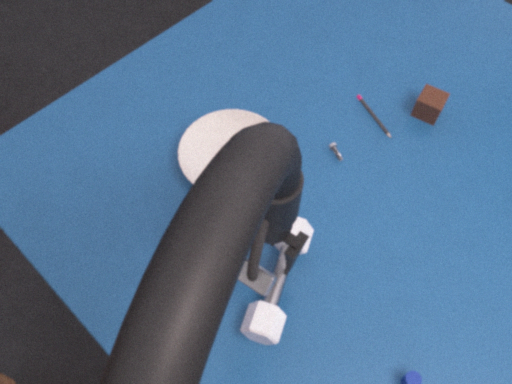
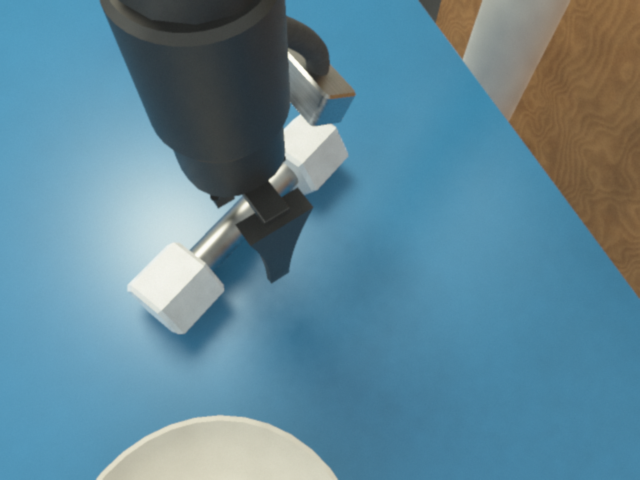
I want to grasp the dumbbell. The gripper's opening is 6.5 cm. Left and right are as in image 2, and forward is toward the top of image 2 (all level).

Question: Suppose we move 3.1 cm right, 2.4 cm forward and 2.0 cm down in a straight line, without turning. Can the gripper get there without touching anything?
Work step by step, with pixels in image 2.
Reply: Path of the gripper's tip: (250, 237) to (295, 220)
Height above the table: 4.5 cm to 2.4 cm
After 1.9 cm, a finger hits the dumbbell at (254, 192).
Answer: No
